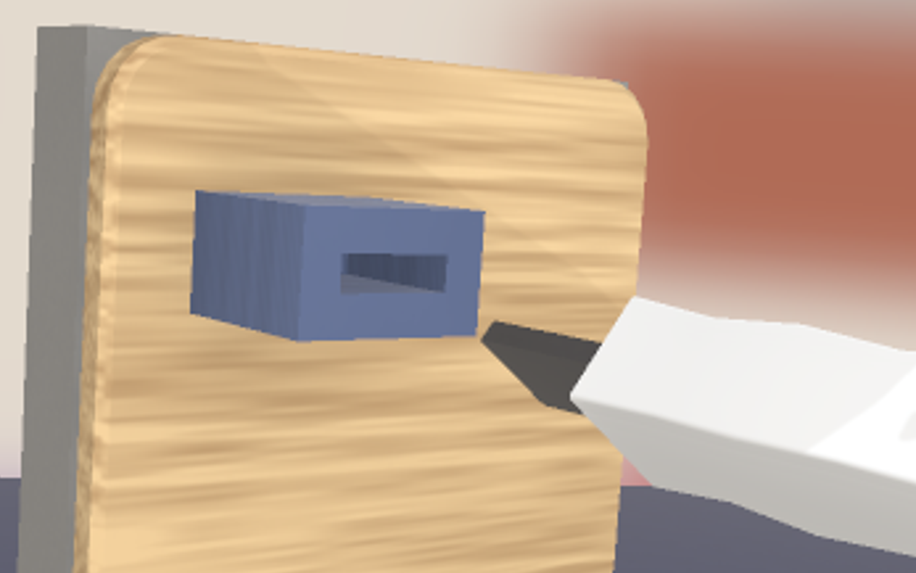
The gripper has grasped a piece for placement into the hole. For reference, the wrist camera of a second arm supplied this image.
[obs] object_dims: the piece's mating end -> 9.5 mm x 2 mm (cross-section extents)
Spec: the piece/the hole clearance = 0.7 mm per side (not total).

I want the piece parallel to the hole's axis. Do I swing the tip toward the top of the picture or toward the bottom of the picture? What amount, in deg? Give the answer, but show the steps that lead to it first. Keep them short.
Tip at (517, 363)
30 mm back along its center line: (802, 430)
If it were straight, that would be at (802, 430)
The difference has a component of 0.0 px toward the top of the picture
At about 14.72 px/mm, that's 0.0 / 14.72 = 0.0 mm
Its back end leans asin(0.0 / 30) = 0° that way
Answer: 0 deg
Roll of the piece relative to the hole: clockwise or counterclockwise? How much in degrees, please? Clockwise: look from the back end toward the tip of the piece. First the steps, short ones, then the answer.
Across its tip, its midline runs from (511, 372) to (522, 354)
Matched to the hole, that would run from (516, 374) to (517, 352)
So it's rolled about 38° clockwise
Answer: 38 deg clockwise
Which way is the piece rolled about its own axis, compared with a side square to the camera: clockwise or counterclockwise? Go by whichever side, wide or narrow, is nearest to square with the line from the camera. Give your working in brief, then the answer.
Across its tip, its midline runs from (511, 372) to (522, 354)
Square to the camera, that would run from (514, 374) to (519, 352)
So it's rolled about 26° clockwise
Answer: clockwise
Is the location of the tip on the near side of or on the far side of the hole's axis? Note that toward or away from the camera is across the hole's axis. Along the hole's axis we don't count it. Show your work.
Tip at (517, 363), hole at (394, 273)
Gap along the axis ≈ 7.6 mm
Pushed straight in, it lands at (460, 349)
Its miss has a component of 80.1 px to the far side
Scale that way ≈ 9.27 px/mm
Offset = 80.1 / 9.27 = 8.6 mm
Answer: far side
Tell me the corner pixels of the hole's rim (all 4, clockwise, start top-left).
(342, 253), (447, 254), (444, 293), (340, 293)
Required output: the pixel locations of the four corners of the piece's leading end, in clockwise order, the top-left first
(492, 322), (552, 385), (541, 402), (480, 340)
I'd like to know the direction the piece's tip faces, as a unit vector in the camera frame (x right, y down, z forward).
[-0.61, -0.13, 0.78]
